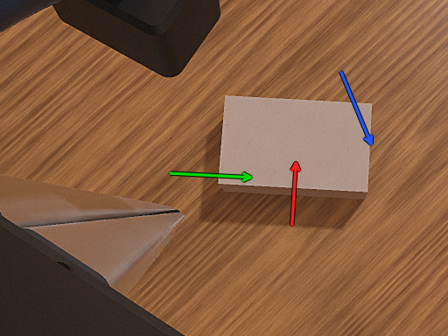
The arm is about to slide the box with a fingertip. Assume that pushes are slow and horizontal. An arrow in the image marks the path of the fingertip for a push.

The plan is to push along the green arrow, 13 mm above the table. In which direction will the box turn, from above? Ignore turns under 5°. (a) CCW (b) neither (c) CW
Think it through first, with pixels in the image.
The push goes from (170, 173) to (250, 177).
In the image, it goes mostly right.
The center of mass is at (296, 148).
The push's line passes below the center of mass.
Pushing right, below the center of mass, turns it counterclockwise.
Answer: a
